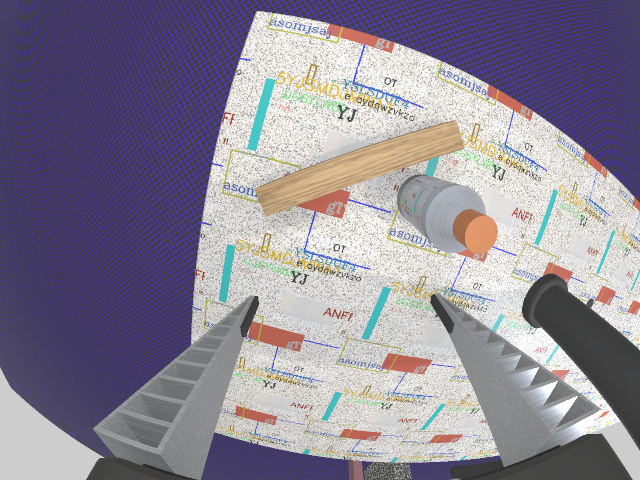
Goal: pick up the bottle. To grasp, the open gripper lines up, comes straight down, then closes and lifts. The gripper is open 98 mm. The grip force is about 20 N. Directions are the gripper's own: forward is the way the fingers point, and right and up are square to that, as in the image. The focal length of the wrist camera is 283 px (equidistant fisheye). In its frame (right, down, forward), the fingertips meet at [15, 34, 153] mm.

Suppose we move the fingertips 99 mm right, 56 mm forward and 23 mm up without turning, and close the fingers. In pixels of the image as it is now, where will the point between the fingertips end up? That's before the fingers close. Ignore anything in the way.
[469, 232]

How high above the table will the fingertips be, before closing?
122 mm

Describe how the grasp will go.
It's held firmly, and lifts cleanly.
